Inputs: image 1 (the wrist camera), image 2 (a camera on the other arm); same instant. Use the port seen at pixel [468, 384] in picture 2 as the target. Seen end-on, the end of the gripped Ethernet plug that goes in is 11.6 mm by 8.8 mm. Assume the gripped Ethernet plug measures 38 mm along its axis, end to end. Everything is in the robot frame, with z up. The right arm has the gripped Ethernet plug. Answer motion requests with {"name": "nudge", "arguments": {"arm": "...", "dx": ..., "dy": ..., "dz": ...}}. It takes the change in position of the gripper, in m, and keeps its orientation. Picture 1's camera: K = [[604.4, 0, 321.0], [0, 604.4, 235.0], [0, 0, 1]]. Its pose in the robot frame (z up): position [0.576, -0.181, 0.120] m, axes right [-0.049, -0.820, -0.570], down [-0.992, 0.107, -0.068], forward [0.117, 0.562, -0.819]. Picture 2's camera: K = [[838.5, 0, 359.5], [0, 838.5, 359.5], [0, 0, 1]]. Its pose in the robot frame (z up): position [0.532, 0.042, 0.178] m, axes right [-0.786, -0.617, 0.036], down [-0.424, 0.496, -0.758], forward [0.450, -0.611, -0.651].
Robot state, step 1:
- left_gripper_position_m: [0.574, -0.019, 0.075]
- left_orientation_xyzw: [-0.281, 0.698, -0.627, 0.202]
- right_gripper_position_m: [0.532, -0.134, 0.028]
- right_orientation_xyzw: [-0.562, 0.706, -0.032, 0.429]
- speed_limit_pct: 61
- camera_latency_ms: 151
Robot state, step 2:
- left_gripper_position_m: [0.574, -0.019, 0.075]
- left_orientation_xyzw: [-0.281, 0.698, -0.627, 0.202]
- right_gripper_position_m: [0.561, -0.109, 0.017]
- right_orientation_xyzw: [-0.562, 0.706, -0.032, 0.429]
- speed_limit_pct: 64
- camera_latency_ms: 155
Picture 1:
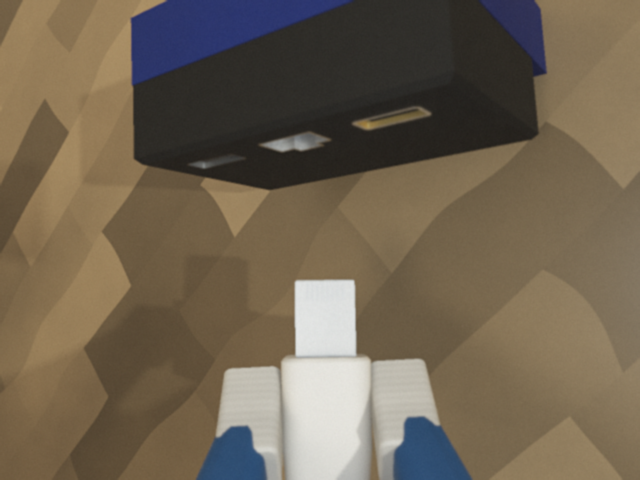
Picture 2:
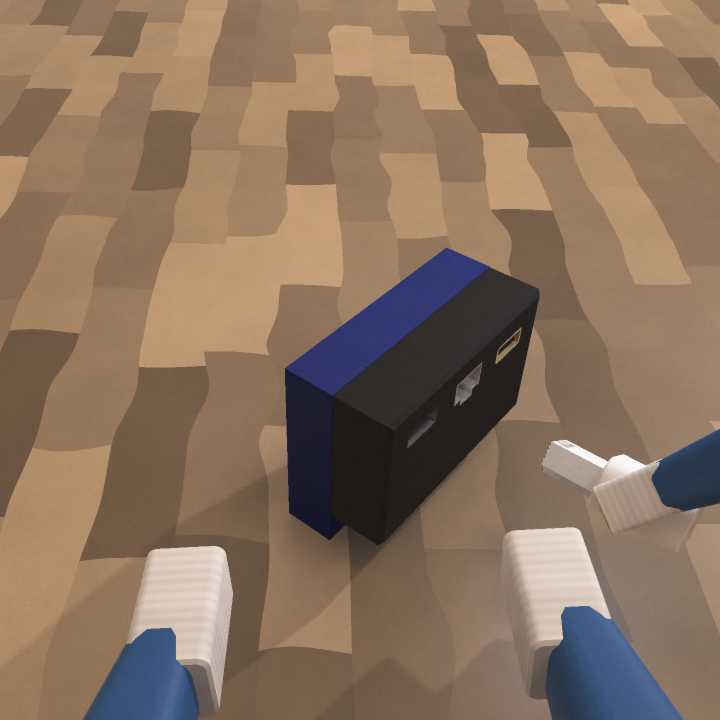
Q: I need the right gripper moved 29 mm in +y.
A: {"name": "nudge", "arguments": {"arm": "right", "dx": 0.000, "dy": 0.029, "dz": 0.000}}
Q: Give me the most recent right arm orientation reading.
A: [-0.562, 0.706, -0.032, 0.429]
